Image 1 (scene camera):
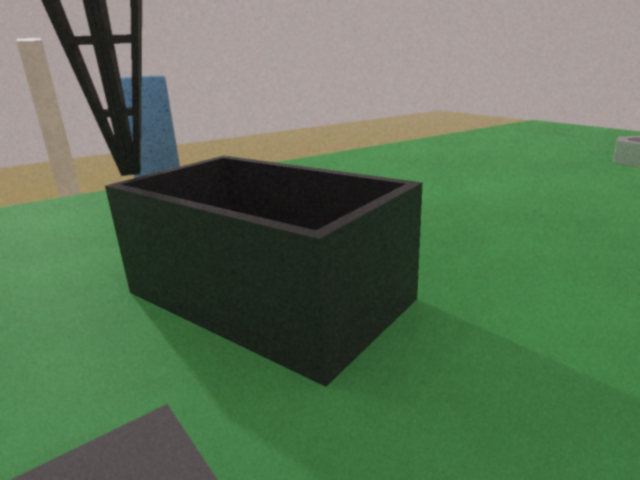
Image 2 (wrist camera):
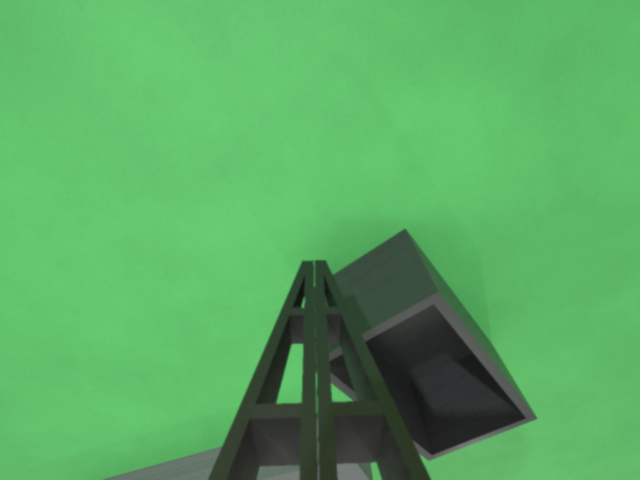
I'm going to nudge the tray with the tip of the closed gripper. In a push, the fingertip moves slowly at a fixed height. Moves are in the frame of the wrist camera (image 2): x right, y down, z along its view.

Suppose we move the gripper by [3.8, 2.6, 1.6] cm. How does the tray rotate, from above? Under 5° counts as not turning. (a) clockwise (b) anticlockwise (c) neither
a
